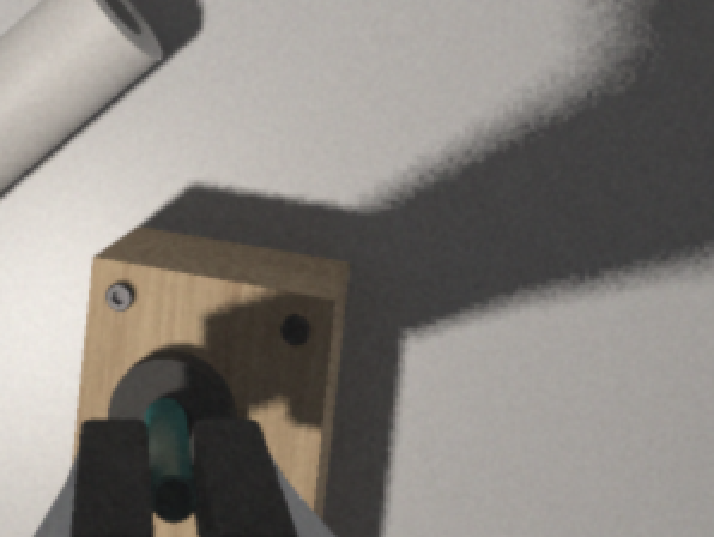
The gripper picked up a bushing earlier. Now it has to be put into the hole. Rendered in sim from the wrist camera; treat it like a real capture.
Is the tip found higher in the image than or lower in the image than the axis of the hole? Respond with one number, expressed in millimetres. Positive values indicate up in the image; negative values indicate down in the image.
1.2
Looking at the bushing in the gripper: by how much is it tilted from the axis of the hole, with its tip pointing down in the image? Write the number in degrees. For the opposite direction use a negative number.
0
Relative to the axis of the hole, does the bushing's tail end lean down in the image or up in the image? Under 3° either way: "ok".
ok
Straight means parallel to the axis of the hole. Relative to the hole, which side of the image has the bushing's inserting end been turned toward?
Left
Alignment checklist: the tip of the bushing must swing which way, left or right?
right
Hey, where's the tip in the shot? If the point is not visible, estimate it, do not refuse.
[165, 418]
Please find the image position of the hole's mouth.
[168, 423]
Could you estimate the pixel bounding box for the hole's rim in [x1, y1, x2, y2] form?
[144, 398, 193, 449]
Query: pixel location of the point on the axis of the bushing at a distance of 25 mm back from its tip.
[173, 491]
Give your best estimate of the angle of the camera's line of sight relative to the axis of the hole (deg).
25°
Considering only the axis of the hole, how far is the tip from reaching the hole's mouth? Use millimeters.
1.1 mm
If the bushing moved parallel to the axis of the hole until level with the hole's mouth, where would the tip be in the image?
[166, 416]
